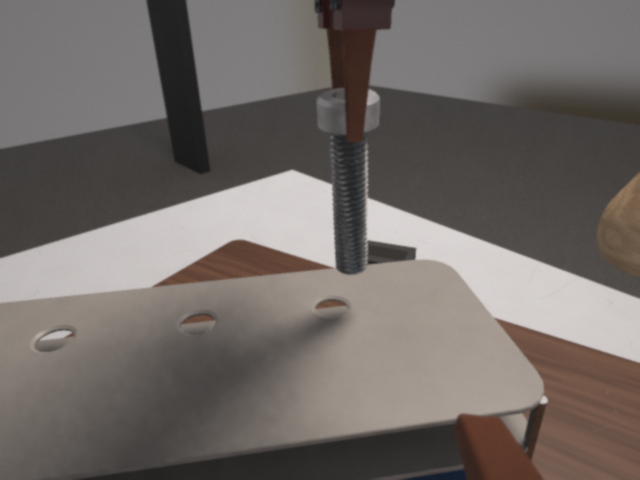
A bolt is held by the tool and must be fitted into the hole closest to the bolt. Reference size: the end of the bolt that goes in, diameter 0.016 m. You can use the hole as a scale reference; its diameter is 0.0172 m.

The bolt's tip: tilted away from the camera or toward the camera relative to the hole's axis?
away

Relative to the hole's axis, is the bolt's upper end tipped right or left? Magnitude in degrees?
left, 1°

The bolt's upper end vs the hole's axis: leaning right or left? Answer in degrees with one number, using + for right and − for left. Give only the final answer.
-1
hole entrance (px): [331, 306]
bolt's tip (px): [351, 266]
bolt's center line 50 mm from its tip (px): [349, 171]
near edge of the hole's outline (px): [331, 316]
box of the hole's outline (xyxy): [314, 297, 348, 316]
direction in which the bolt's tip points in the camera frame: [0.06, 0.84, 0.54]
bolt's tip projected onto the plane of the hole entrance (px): [351, 306]
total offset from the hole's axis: 10 mm
